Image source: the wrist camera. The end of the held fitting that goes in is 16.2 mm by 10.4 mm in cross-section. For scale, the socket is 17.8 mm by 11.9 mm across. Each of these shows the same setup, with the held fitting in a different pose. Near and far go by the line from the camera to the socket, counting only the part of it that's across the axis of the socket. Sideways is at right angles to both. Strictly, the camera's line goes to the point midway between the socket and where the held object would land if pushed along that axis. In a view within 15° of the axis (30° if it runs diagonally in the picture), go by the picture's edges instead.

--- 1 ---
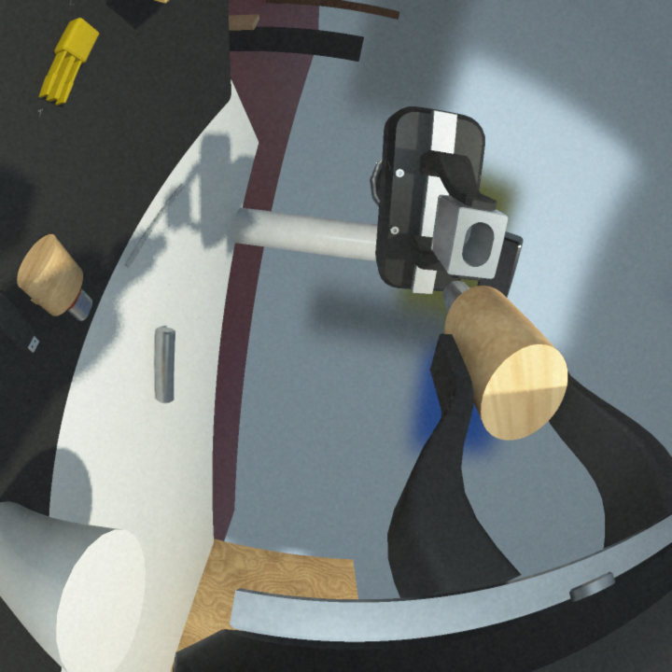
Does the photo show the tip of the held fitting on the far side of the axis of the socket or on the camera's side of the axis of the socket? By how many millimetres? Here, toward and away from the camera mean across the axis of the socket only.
8.0 mm to the far side
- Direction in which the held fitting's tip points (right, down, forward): [0.01, -0.53, 0.85]

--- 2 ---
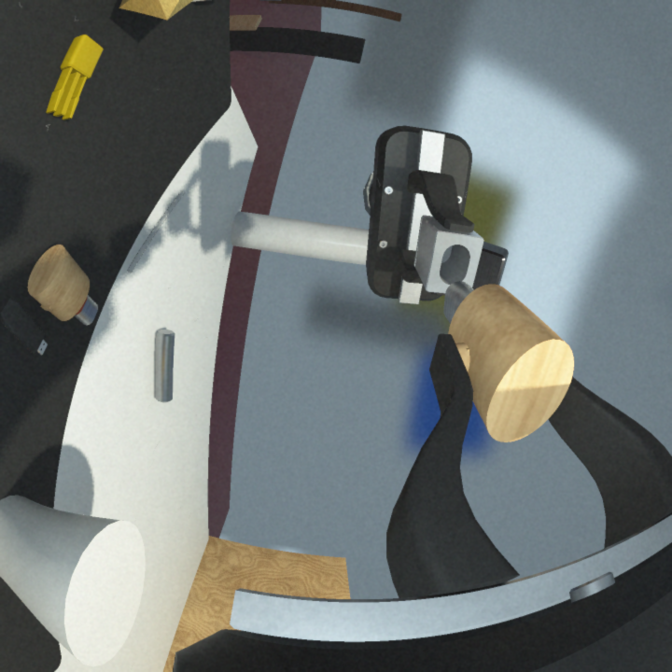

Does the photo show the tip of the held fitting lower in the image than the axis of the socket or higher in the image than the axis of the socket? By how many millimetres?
8.3 mm lower
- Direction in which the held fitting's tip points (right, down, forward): [-0.03, -0.52, 0.85]

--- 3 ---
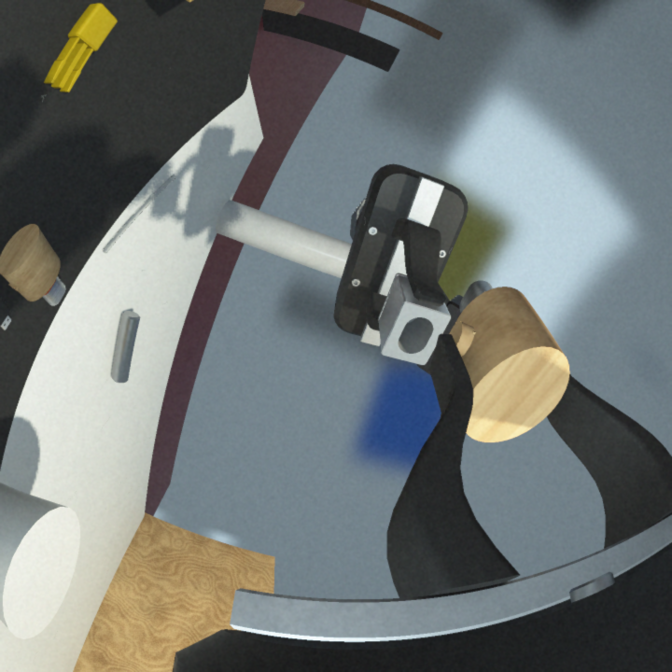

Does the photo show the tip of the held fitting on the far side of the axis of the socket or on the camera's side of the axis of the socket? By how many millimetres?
5.2 mm to the camera's side
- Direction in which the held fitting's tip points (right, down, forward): [0.19, -0.55, 0.81]

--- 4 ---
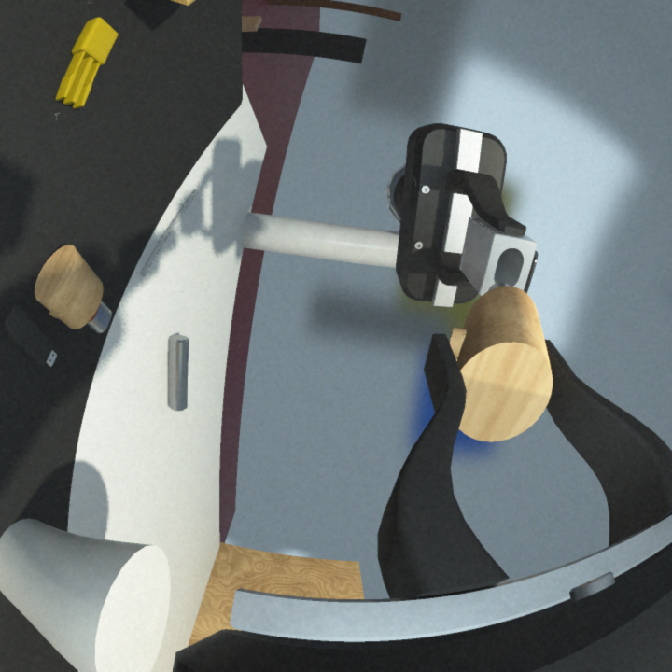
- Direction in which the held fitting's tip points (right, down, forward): [0.43, -0.52, 0.74]
